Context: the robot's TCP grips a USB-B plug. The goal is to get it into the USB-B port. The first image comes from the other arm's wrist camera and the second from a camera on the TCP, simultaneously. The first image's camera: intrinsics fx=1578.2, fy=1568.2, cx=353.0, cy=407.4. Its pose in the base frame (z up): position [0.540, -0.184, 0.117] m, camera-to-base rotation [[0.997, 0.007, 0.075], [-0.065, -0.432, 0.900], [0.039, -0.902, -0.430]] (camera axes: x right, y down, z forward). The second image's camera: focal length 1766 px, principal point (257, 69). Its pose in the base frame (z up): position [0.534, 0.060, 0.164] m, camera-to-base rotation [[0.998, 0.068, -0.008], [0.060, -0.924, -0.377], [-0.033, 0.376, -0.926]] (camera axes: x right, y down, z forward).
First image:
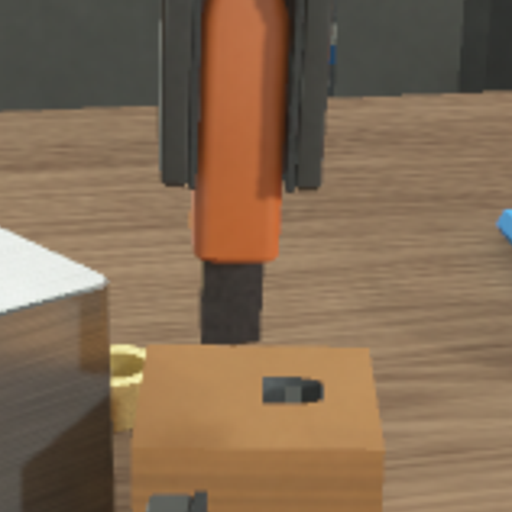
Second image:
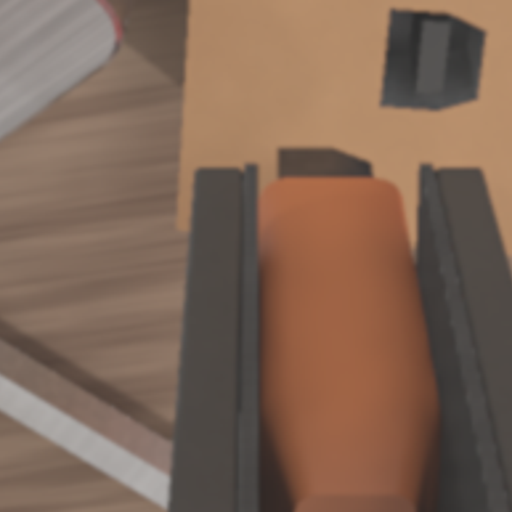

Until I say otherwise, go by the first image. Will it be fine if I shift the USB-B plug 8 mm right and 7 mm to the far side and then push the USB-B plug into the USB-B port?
Not yet. Twist the USB-B plug 4.0° clockwise, as seen from its back end. Then make that move, and guide it straight in.
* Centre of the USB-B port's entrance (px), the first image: (293, 390)
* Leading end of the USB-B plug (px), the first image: (229, 333)
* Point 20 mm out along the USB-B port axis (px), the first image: (297, 249)
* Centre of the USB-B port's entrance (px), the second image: (433, 61)
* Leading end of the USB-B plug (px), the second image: (323, 193)
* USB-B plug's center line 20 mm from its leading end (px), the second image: (334, 322)
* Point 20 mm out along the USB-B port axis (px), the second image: (450, 165)
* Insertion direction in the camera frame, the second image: [0.03, -0.38, 0.93]
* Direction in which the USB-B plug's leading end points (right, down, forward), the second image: [0.00, -0.37, 0.93]
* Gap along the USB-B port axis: 11 mm
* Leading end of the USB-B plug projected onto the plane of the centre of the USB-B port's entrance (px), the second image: (323, 134)
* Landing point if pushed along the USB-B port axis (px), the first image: (228, 413)
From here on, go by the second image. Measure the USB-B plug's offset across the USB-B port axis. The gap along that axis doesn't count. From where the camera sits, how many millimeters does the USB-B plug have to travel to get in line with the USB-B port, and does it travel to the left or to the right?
10 mm, to the right
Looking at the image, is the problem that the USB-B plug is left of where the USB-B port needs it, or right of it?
It's left of it.
